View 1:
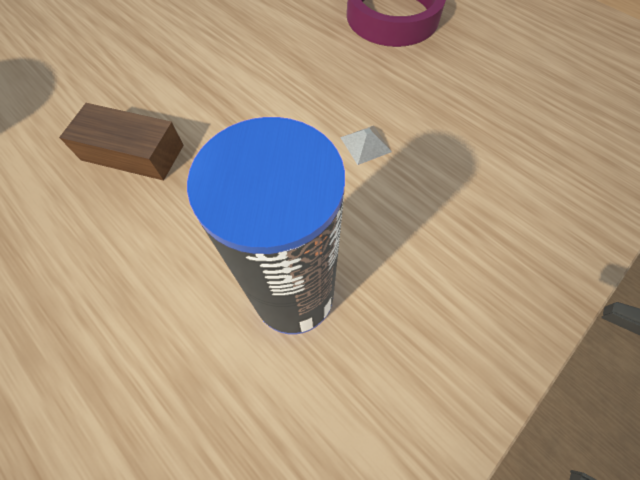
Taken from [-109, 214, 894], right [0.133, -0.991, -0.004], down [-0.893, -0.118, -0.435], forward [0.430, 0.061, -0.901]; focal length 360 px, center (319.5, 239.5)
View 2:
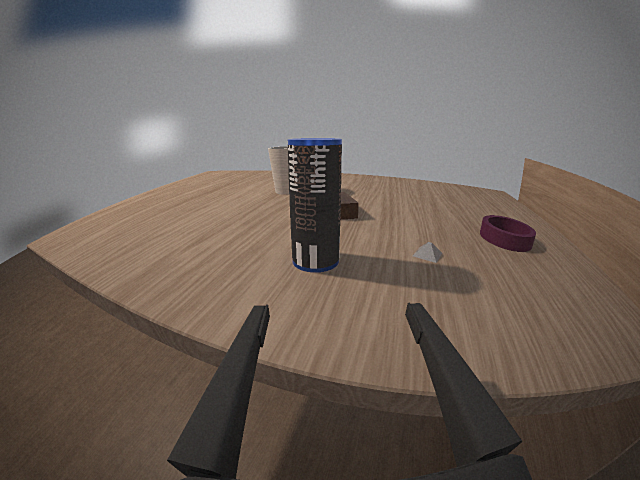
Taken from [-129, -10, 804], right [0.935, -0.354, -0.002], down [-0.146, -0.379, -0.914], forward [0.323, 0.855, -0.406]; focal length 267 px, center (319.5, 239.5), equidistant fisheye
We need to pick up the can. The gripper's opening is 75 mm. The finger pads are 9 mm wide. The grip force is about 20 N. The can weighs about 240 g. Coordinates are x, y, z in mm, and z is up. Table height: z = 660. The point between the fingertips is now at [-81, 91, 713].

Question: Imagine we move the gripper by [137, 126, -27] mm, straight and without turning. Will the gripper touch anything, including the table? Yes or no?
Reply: Yes

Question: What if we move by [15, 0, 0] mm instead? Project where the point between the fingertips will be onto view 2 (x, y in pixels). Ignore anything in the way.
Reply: [363, 304]

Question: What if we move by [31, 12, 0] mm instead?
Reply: [376, 287]

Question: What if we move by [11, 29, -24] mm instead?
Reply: [334, 309]

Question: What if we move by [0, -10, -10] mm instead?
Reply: [345, 335]

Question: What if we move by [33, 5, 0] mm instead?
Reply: [385, 292]

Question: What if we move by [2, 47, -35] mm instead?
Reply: [313, 310]

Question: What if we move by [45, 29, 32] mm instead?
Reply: [385, 225]
